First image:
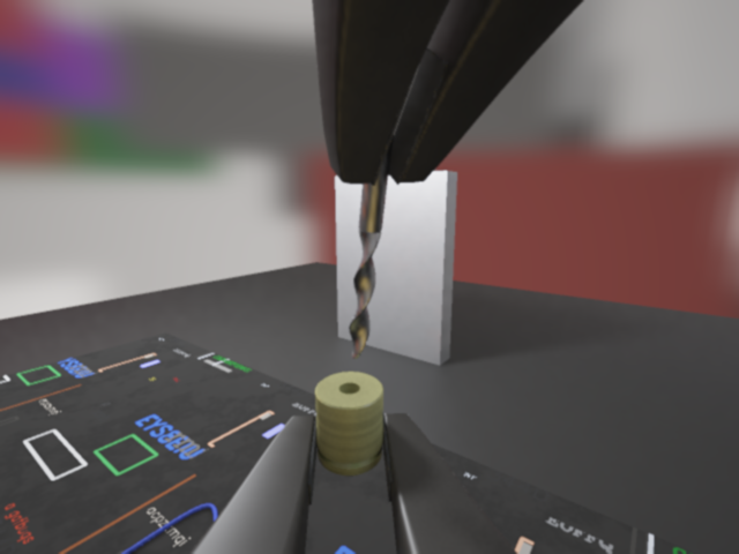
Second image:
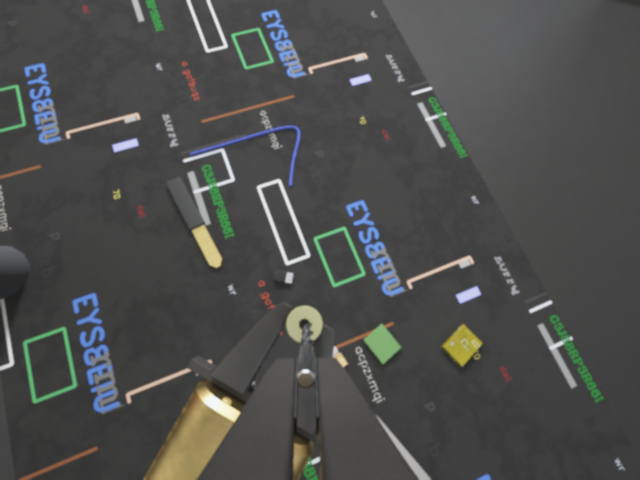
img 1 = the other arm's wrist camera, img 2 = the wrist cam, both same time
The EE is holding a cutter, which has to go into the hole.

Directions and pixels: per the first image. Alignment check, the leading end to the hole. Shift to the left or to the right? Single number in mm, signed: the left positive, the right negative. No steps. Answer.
2.2
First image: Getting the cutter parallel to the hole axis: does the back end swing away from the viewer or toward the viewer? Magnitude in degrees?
11° away
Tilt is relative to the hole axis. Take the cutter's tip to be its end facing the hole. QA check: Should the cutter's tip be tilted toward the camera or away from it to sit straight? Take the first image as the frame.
The tip should be tilted 11° toward the camera.
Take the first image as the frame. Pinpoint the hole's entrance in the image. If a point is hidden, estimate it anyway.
[349, 388]
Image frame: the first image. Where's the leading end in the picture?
[356, 352]
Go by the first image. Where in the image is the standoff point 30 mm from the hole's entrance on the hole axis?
[348, 291]
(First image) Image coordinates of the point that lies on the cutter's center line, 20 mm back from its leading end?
[363, 292]
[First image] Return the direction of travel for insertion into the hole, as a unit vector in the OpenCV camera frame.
[-0.01, 0.96, 0.27]
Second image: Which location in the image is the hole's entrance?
[304, 324]
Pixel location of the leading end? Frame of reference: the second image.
[307, 327]
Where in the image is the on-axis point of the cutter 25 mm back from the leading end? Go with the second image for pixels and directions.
[307, 341]
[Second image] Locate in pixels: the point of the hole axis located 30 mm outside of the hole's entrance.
[304, 326]
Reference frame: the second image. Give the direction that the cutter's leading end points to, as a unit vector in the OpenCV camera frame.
[-0.03, 0.01, 1.00]
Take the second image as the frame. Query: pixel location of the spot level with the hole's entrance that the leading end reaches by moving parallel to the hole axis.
[307, 326]
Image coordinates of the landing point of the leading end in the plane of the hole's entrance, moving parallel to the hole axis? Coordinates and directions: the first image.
[357, 388]
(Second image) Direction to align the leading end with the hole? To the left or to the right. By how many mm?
1.8 mm left
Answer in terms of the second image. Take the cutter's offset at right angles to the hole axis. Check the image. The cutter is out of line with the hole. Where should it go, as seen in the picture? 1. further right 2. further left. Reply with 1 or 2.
2
